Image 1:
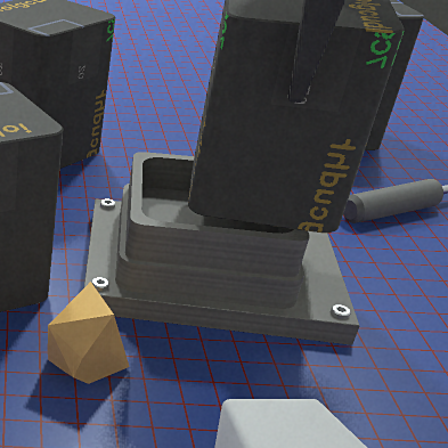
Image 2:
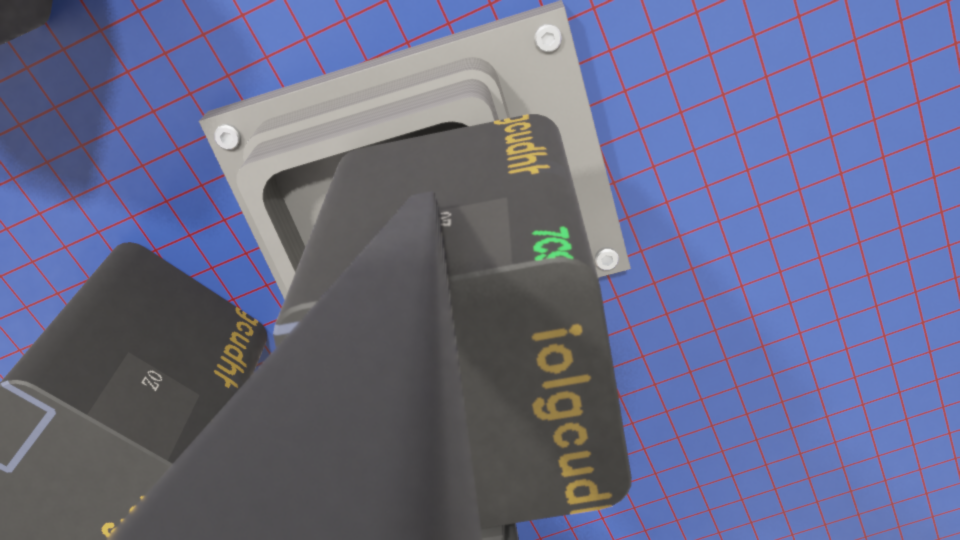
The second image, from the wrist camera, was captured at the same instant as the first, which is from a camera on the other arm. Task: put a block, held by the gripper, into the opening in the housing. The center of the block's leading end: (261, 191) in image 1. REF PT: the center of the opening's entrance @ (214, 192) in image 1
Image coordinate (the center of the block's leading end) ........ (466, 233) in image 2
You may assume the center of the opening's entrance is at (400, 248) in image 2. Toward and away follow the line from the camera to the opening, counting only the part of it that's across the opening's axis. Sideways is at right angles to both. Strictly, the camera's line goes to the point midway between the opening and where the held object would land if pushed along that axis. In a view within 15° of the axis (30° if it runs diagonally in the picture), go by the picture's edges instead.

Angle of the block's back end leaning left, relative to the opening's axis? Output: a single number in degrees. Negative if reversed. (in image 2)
0
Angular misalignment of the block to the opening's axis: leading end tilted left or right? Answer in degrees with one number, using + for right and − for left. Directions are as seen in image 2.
0
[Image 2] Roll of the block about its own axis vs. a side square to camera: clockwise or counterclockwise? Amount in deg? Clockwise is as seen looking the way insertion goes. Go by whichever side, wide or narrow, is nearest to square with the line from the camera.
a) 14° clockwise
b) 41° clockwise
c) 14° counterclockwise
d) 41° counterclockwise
c
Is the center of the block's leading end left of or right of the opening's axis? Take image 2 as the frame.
right
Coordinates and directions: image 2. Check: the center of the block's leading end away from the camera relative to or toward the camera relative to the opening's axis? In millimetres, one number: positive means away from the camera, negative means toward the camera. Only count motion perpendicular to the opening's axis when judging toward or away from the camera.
-6.6
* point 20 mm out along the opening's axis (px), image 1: (225, 140)
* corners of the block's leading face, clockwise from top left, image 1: (195, 154), (326, 171), (338, 235), (188, 213)
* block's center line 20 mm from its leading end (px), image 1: (274, 139)
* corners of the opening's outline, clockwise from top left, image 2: (251, 179), (473, 113), (537, 311), (337, 364)
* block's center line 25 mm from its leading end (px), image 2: (465, 288)
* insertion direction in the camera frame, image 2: [0.00, -0.47, 0.88]
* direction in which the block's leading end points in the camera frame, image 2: [0.00, -0.48, 0.88]
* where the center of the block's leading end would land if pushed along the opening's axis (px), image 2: (466, 229)
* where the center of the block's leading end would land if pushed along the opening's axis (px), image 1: (259, 196)
